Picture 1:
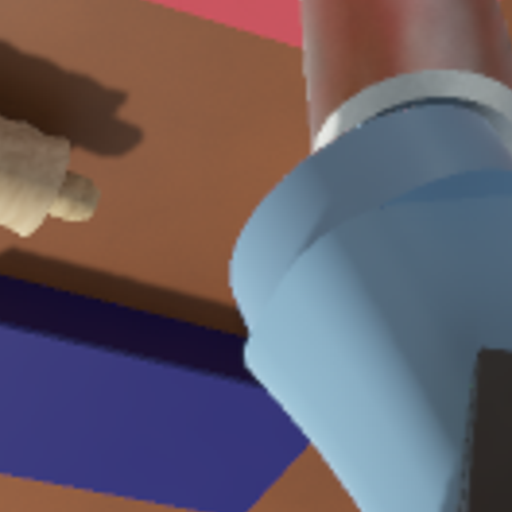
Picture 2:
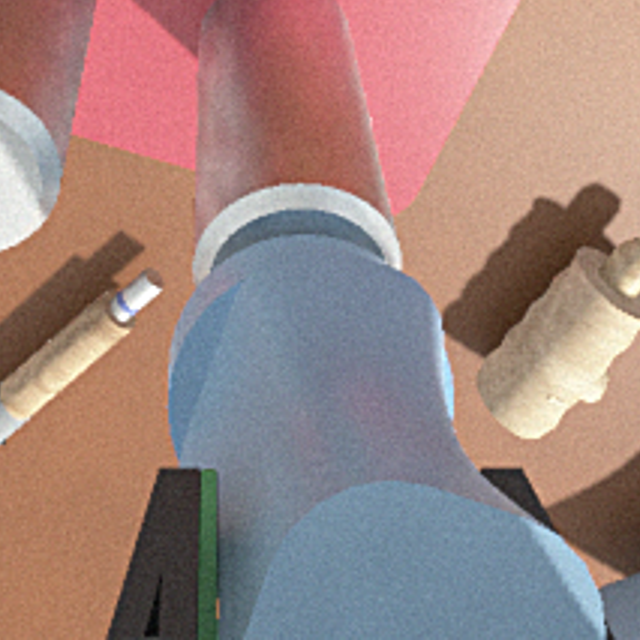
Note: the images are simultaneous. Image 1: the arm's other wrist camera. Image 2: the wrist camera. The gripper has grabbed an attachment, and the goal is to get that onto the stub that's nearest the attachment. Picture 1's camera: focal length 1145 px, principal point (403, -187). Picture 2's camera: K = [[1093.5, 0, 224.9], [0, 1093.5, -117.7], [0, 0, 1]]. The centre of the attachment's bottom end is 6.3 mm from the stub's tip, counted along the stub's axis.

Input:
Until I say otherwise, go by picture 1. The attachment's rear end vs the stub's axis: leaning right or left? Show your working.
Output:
Leading end at (370, 214)
10 mm back along its center line: (415, 292)
If it were straight, that would be at (380, 297)
The difference has a component of 35.0 px right
At about 10.06 px/mm, that's 35.0 / 10.06 = 3.5 mm
Its rear end leans asin(3.5 / 10) = 20° that way, so its leading end points left
=> right

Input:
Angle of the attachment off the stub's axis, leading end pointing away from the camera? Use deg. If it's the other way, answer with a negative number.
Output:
-7

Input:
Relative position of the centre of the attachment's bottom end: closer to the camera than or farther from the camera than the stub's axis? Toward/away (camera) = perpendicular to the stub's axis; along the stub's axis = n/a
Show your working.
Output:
Picture 1: leading end at (370, 214), stub at (428, 167)
Picture 2: leading end at (302, 366), stub at (298, 280)
Let g be the gap along the axis, d the offset away from picture 1's camera, and s the offset to the right in picture 1
s ≈ -7.1 mm
In picture 1 it looks 3.6 mm out along the axis: 0.76 g + 0.65 d + 0.02 s = 3.6
In picture 2 it looks -0.5 mm across the axis (right is positive): 0.99 d - 0.15 s = -0.5
Solving: g = 6.3 mm, d = -1.6 mm
=> closer

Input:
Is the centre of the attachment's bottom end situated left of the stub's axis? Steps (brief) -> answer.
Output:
Leading end at (370, 214), stub at (428, 167)
Gap along the axis ≈ 6.3 mm
Pushed straight on, it lands at (364, 168)
Its miss has a component of 63.7 px left
Scale that way ≈ 8.98 px/mm
Offset = 63.7 / 8.98 = 7.1 mm
=> yes
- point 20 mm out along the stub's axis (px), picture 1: (458, 328)
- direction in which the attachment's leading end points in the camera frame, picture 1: [-0.47, -0.53, 0.70]
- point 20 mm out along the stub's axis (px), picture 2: (312, 417)
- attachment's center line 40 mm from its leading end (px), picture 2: (355, 588)
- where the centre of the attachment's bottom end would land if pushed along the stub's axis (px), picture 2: (298, 326)
